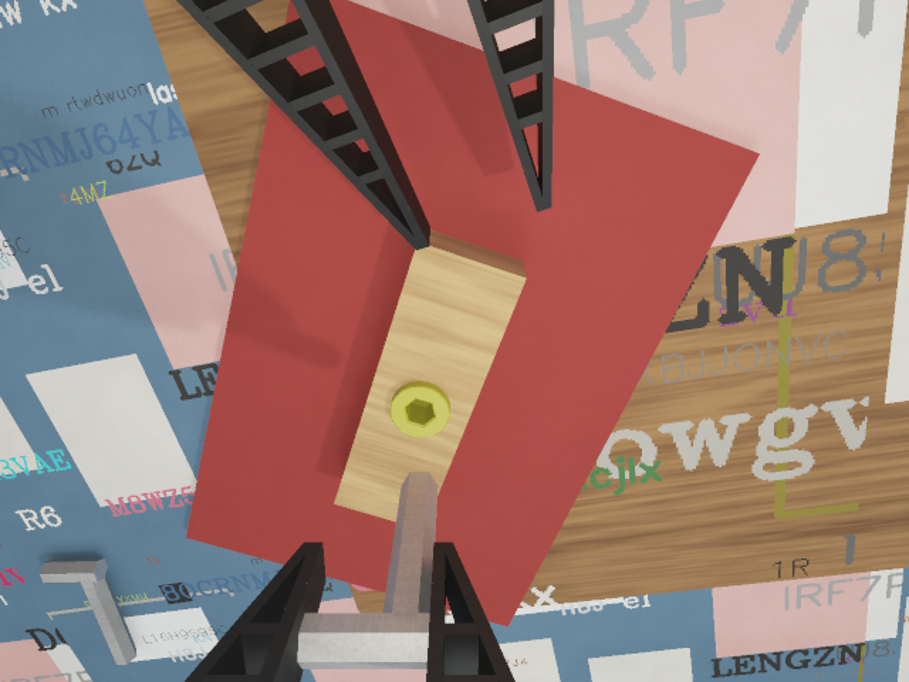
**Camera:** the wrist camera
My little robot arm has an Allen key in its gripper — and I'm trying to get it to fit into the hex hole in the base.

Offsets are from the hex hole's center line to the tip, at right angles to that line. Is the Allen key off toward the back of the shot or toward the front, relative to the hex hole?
Toward the front

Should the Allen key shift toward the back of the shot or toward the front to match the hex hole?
Toward the back

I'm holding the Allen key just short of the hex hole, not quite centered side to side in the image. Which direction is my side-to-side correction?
Leftward.

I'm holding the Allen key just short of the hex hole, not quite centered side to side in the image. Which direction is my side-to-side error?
Rightward.

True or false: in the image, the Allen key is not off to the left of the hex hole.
True

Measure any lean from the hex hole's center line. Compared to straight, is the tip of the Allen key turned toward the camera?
No

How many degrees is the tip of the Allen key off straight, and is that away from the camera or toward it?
6°, away from the camera

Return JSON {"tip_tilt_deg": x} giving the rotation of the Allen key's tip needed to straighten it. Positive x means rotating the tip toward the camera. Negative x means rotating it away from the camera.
{"tip_tilt_deg": 6}

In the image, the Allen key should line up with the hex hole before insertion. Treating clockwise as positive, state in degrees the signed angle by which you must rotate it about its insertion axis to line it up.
+19°

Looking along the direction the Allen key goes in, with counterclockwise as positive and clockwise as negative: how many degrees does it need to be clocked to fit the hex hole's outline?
-19°
